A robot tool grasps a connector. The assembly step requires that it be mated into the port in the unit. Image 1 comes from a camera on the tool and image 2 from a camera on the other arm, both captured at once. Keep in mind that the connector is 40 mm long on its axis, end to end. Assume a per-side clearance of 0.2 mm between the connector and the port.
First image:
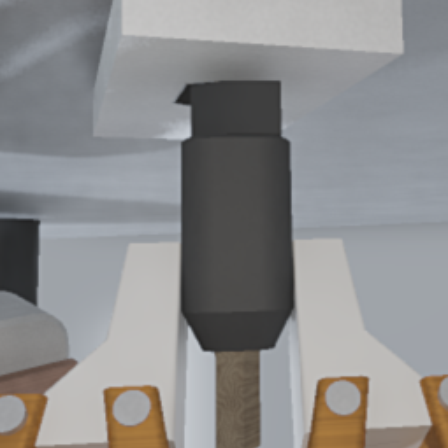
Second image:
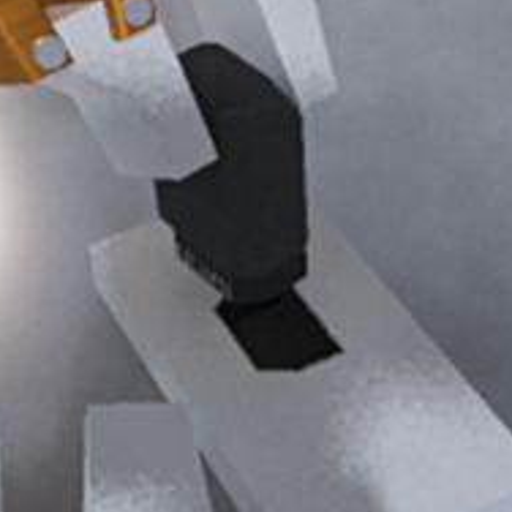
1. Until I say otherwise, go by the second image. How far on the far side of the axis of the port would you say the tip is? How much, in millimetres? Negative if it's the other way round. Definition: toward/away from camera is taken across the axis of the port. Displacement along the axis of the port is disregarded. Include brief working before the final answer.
The second image: tip at [235, 262], port at [273, 323]
The first image: tip at [235, 95], port at [219, 95]
Let g be the gap along the axis, d the offset away from the second image's camera, and s the offset to the right in the second image
s ≈ -5.6 mm
In the second image it looks 11.0 mm out along the axis: 0.7 g + 0.71 d + 0.01 s = 11.0
In the first image it looks 0.0 mm out along the axis: 0.98 g - 0.18 d + 0.12 s = 0.0
Solving: g = 3.0 mm, d = 12.6 mm
Final answer: 12.6

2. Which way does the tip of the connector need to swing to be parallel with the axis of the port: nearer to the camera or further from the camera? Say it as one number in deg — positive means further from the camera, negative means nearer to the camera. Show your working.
If it were straight, the connector would be seen about 47° from end-on
It's seen about 47° from end-on
Its back end leans 47 - 47 = 0°
Final answer: 0

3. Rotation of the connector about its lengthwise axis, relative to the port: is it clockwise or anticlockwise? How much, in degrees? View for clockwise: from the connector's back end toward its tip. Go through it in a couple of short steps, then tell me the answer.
Across its tip, its midline runs from [204, 281] to [265, 244]
Matched to the port, that would run from [200, 276] to [270, 248]
So it's rolled about 12° anticlockwise
Final answer: anticlockwise, 12 deg
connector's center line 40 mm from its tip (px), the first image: [238, 345]
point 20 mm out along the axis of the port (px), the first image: [220, 206]
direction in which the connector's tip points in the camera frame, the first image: [-0.03, -0.99, 0.12]
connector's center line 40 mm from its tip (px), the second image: [218, 75]
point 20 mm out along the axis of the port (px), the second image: [267, 235]
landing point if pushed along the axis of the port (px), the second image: [236, 274]
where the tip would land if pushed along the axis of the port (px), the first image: [235, 78]

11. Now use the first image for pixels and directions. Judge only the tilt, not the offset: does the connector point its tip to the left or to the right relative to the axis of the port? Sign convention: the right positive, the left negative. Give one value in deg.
0
